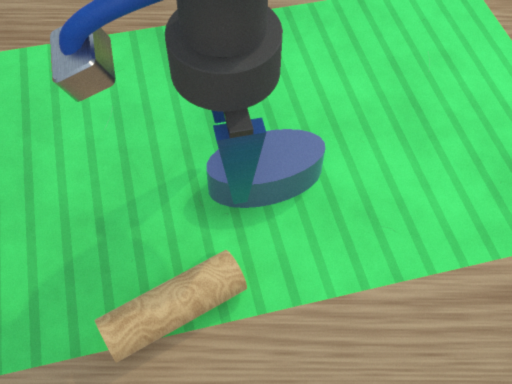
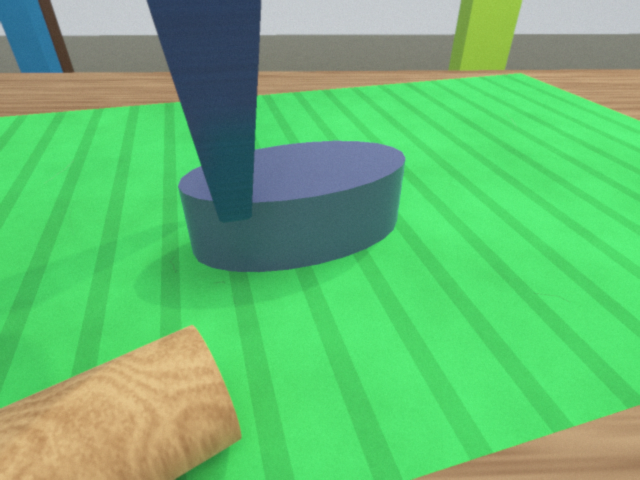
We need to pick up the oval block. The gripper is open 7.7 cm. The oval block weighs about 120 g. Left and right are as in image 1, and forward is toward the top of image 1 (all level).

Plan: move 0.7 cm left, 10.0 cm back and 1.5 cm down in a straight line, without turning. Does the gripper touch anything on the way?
Yes
